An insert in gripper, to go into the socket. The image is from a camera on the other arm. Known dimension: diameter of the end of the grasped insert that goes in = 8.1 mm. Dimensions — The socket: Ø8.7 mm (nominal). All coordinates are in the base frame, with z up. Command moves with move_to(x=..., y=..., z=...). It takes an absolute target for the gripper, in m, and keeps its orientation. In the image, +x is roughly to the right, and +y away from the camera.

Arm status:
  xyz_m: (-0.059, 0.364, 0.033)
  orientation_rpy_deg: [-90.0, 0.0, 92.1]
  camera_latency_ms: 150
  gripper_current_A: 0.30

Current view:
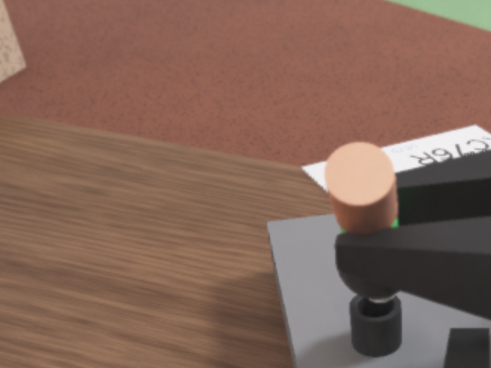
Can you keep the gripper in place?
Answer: move_to(x=-0.059, y=0.364, z=0.033)
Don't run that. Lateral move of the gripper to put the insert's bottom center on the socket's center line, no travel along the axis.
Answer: move_to(x=-0.060, y=0.363, z=0.033)
